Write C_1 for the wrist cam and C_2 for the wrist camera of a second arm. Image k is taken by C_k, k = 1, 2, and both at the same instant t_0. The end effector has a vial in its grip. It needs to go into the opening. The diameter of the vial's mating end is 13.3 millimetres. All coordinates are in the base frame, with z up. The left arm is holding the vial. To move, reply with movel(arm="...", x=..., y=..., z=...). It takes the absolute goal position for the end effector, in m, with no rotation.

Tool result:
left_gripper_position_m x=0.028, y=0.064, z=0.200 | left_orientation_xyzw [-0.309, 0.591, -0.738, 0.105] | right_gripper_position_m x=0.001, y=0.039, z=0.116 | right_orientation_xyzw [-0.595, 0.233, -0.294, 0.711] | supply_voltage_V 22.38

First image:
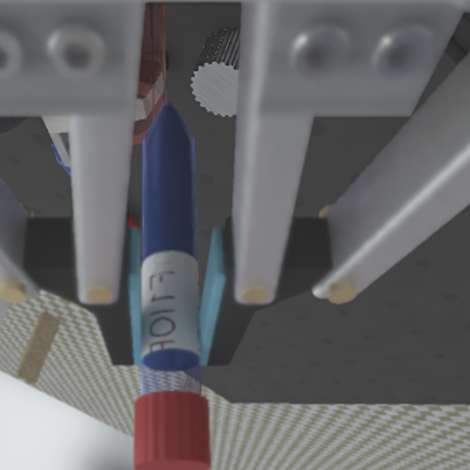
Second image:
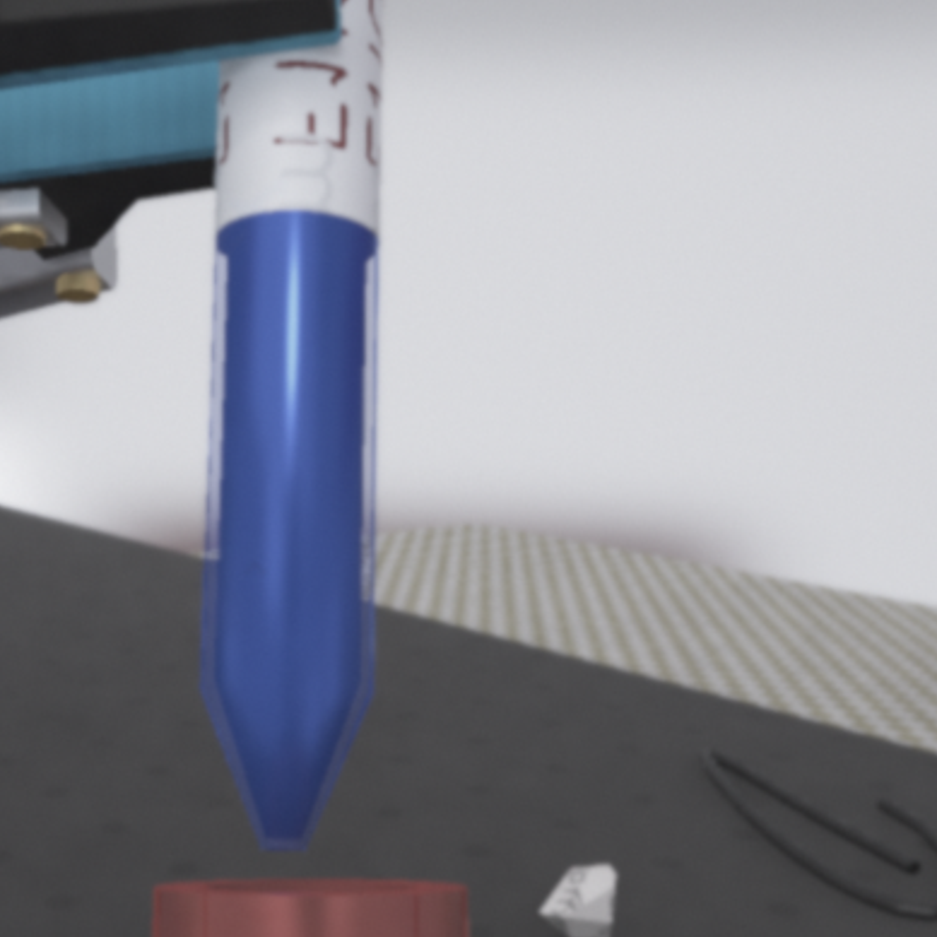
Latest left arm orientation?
[-0.309, 0.591, -0.738, 0.105]
